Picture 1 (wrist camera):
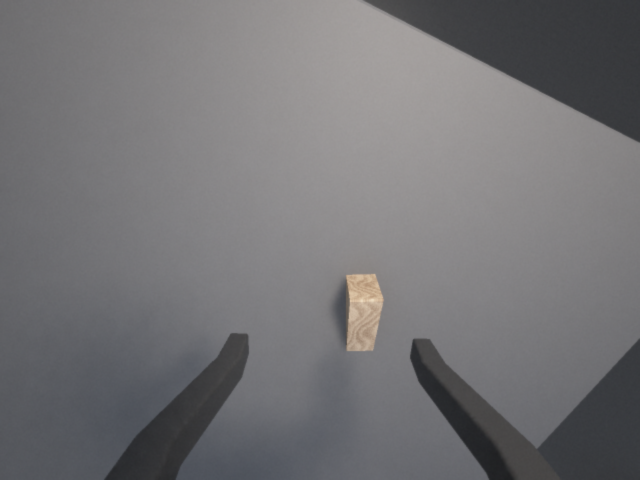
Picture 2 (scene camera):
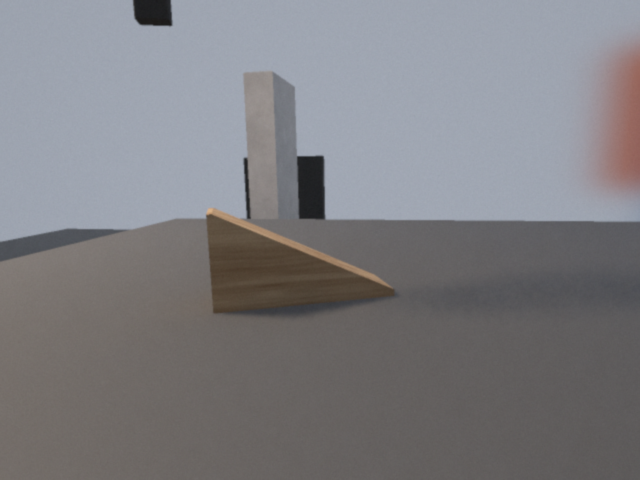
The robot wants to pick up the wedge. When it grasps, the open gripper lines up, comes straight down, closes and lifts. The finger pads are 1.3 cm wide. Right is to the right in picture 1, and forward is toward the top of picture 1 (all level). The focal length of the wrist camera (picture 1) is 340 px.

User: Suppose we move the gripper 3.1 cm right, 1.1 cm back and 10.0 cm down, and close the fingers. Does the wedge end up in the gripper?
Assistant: No.

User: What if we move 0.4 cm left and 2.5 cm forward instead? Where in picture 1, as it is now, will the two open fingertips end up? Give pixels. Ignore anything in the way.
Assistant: [236, 301] and [407, 307]

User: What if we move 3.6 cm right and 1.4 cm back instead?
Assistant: [321, 365] and [478, 370]
